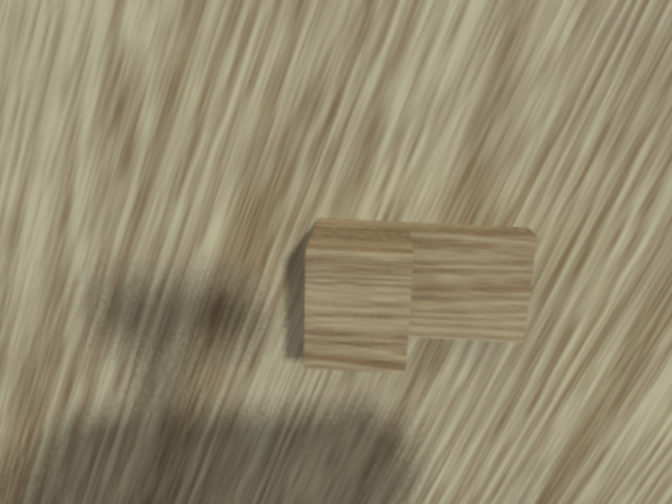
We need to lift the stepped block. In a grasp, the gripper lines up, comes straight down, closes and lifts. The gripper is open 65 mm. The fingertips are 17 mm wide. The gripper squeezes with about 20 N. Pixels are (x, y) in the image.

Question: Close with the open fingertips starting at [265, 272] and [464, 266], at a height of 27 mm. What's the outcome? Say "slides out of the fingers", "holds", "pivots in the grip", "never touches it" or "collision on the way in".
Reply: holds
